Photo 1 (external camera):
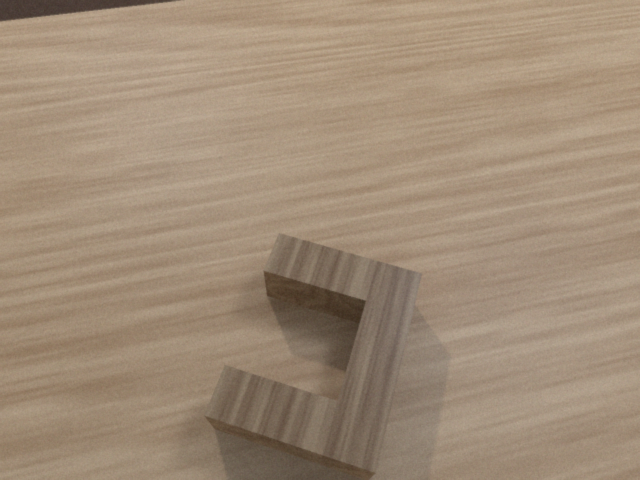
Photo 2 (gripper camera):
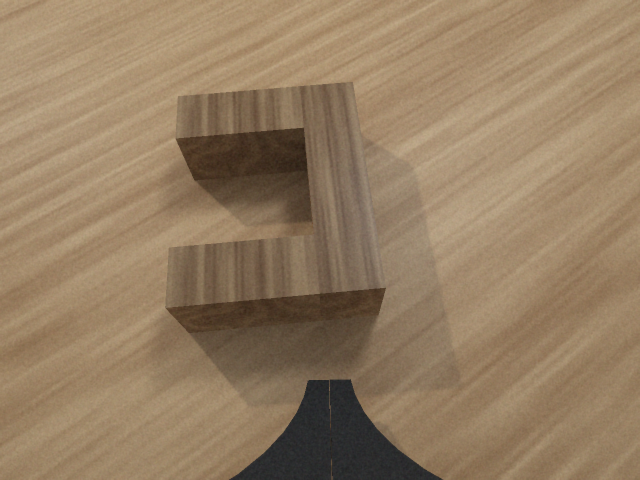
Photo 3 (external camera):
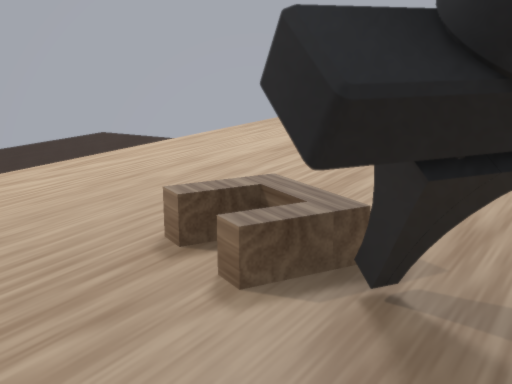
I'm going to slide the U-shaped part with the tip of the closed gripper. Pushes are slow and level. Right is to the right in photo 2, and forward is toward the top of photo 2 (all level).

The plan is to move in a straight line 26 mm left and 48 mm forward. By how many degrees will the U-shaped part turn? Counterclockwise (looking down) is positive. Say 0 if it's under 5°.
-11

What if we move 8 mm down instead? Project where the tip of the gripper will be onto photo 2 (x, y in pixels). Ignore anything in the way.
(329, 404)

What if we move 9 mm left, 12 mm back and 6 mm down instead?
(303, 439)

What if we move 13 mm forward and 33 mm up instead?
(328, 334)

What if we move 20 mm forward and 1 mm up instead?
(329, 339)

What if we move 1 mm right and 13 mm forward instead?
(331, 362)
